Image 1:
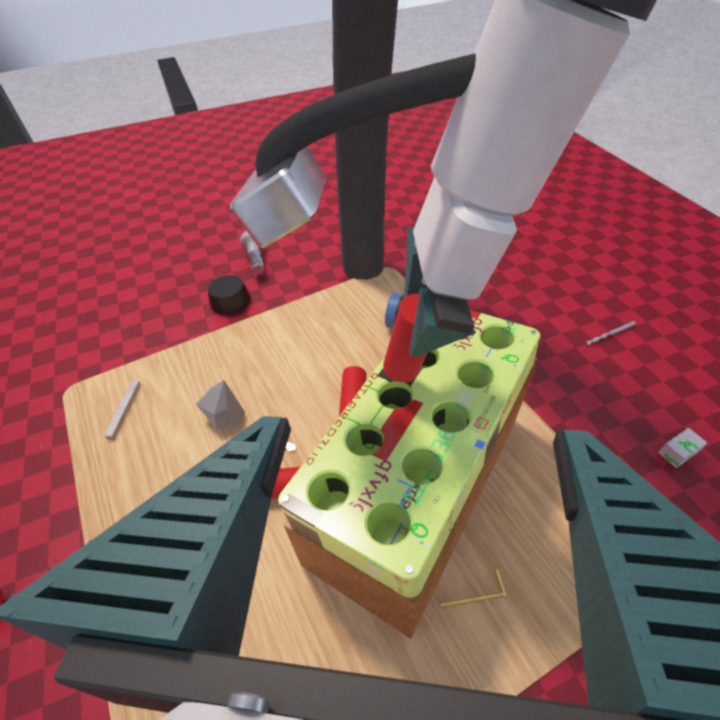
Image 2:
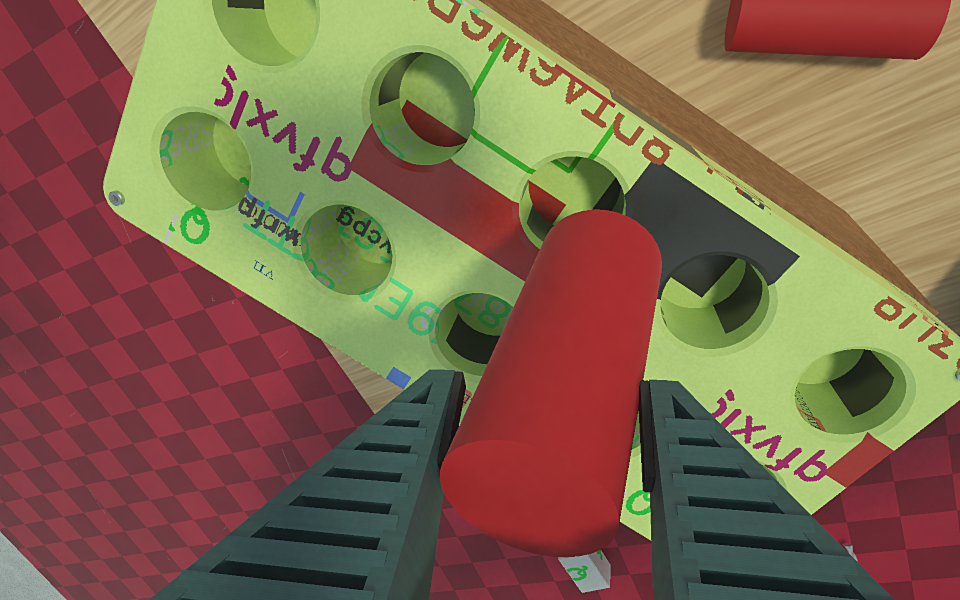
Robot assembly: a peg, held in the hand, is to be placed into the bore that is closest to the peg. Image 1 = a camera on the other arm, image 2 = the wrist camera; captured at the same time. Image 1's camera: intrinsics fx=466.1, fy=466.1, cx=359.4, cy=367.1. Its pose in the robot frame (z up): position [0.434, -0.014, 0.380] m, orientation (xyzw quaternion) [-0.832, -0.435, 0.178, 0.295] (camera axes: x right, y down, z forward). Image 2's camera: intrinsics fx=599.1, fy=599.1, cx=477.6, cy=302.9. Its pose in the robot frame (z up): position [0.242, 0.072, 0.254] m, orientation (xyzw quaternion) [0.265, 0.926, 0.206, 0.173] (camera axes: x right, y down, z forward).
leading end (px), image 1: (400, 367)
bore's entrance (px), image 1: (395, 393)
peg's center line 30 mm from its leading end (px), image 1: (410, 340)
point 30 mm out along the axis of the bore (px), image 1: (392, 364)
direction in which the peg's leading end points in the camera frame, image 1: [-0.13, 0.55, 0.83]
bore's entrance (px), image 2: (571, 211)
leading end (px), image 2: (599, 262)
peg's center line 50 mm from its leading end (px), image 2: (542, 446)
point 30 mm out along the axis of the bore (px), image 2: (566, 254)
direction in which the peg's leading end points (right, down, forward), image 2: [0.32, -0.60, 0.74]
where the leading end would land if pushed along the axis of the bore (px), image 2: (598, 233)
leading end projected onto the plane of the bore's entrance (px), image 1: (402, 385)
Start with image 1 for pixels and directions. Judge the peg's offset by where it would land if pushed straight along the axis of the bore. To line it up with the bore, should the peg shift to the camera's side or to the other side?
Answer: the camera's side
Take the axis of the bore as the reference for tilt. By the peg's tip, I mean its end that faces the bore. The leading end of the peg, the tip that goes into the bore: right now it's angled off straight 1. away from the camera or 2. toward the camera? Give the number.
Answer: 1
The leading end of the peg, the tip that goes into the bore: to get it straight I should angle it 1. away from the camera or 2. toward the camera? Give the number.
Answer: 2
